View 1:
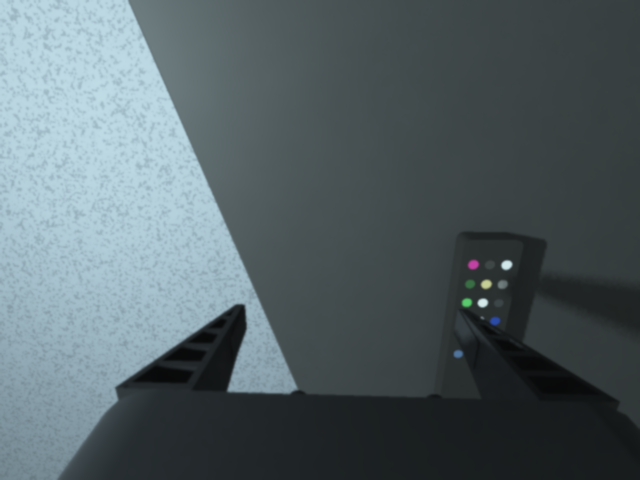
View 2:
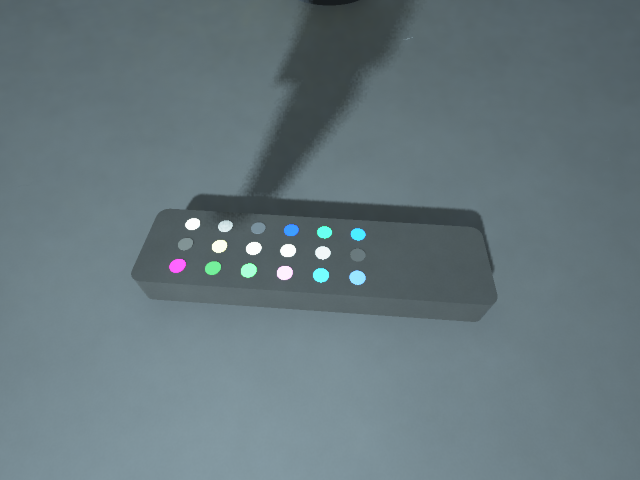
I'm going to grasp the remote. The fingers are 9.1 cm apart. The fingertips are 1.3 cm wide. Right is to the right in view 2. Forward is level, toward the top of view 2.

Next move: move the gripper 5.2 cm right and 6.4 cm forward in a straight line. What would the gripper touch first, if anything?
Nothing
